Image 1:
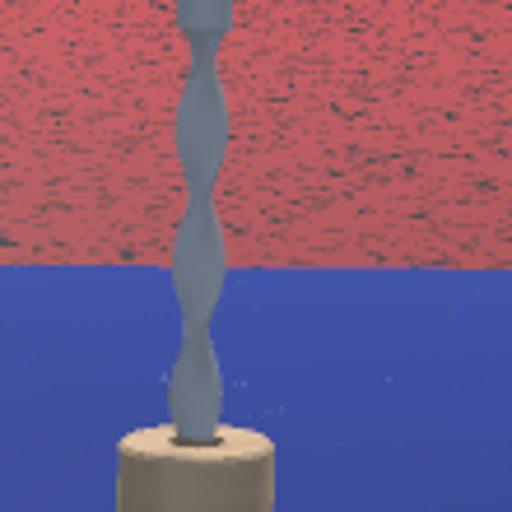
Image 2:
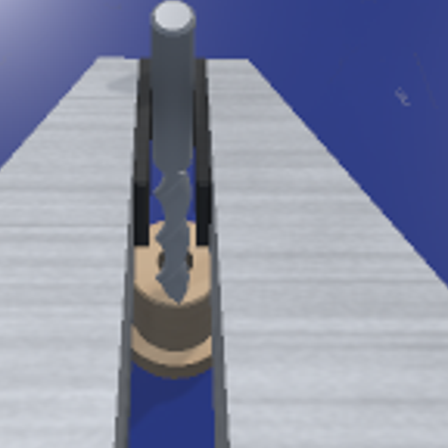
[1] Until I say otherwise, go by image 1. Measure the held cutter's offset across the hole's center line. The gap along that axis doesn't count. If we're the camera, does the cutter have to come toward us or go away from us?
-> away from us

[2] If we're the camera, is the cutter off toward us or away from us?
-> toward us

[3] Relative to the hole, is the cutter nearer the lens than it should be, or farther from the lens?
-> Nearer

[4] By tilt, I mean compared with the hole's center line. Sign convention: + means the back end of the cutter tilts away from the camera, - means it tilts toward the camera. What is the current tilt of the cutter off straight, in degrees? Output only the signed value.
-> +2

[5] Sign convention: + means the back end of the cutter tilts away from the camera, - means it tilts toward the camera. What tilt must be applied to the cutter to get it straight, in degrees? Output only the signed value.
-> -2
